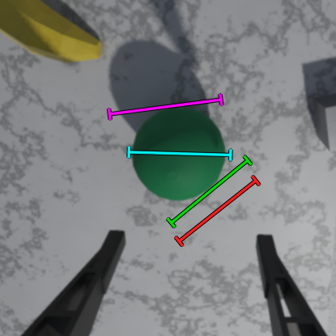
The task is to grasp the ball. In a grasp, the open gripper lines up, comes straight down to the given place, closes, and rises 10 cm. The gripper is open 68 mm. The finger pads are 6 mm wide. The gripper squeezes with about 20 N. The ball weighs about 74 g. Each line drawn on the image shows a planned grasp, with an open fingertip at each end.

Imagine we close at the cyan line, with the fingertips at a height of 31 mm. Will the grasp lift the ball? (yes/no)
yes
